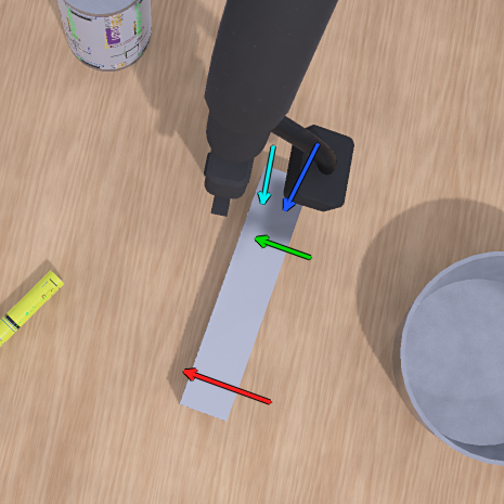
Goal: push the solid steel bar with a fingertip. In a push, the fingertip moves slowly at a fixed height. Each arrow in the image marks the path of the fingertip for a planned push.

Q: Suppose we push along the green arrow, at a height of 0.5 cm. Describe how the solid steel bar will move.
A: It slides, and turns counterclockwise by about 20° (seen from above).
